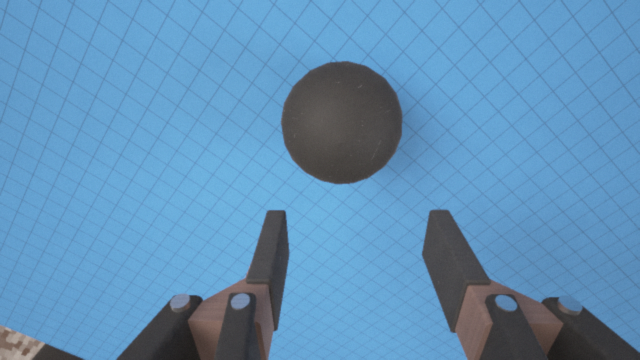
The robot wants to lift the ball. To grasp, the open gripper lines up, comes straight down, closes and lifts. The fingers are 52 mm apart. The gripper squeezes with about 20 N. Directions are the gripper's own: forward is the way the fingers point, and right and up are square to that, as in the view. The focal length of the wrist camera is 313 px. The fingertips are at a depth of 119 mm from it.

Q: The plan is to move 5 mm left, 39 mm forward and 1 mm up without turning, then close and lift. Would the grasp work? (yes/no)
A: no

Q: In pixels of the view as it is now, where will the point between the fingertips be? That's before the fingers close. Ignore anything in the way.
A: (339, 181)

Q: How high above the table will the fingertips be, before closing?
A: 27 mm

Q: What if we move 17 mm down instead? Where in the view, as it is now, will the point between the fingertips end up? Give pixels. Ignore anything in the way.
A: (354, 266)

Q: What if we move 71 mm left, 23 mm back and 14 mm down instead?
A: (152, 308)

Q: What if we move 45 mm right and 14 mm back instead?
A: (494, 259)
